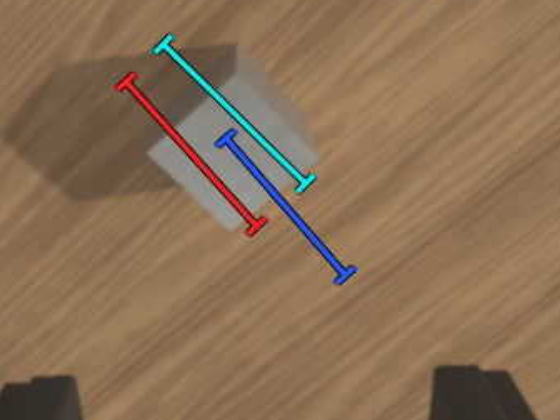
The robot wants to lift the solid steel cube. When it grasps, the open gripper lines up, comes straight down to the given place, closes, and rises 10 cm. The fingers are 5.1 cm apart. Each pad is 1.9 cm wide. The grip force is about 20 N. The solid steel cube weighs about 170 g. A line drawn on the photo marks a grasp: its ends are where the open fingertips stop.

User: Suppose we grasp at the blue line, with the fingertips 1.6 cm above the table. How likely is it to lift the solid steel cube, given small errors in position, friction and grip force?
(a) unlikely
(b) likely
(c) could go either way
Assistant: a
